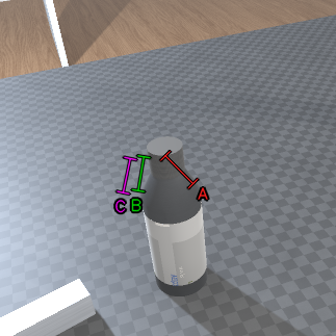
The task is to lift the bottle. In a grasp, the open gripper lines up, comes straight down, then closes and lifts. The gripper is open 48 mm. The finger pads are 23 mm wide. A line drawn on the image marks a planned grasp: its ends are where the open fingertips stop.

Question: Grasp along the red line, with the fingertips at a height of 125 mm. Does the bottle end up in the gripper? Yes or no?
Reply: Yes
